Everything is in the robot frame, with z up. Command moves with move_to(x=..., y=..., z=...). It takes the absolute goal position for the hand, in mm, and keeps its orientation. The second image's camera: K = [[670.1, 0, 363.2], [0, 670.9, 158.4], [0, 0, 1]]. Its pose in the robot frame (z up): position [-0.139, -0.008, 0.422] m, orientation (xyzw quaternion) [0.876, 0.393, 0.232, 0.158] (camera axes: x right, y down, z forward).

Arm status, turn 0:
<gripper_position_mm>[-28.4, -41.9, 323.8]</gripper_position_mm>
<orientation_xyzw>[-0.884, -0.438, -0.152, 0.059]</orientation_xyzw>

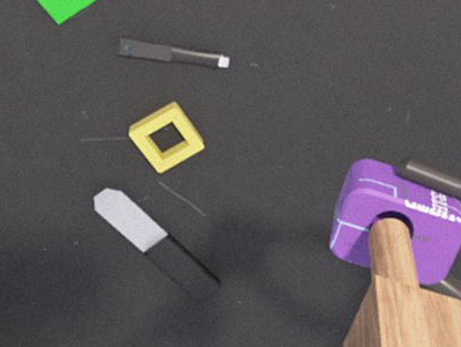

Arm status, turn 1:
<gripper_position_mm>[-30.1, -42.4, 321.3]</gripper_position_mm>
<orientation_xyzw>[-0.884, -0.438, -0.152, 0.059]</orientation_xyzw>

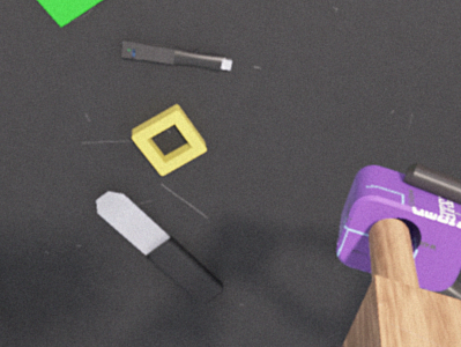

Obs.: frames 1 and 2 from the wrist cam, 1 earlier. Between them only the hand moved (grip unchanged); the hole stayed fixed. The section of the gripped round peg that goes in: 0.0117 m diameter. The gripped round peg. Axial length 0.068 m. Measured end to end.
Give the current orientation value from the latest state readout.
[-0.884, -0.438, -0.152, 0.059]

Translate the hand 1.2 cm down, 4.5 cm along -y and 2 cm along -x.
move_to(x=-50.1, y=-87.4, z=309.3)

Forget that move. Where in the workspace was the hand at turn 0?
[-28.4, -41.9, 323.8]
